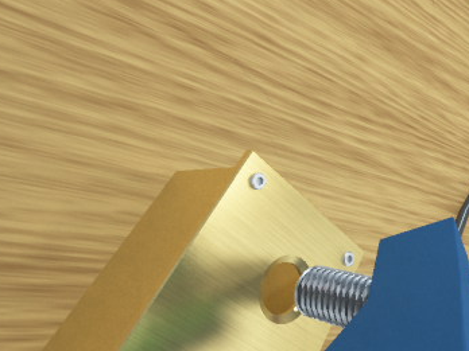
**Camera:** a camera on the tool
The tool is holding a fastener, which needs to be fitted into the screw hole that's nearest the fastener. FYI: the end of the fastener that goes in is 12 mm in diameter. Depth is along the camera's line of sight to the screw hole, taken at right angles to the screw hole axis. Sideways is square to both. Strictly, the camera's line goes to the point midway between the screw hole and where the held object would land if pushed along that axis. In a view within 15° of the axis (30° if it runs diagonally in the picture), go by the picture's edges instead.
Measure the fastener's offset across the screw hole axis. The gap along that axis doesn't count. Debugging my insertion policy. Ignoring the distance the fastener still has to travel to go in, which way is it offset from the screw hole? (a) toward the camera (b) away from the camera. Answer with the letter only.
b

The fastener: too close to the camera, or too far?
Too far

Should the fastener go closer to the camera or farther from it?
Closer

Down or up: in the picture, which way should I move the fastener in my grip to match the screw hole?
down

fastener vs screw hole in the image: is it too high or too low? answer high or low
high

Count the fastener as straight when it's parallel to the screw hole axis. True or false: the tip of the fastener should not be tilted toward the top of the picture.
True
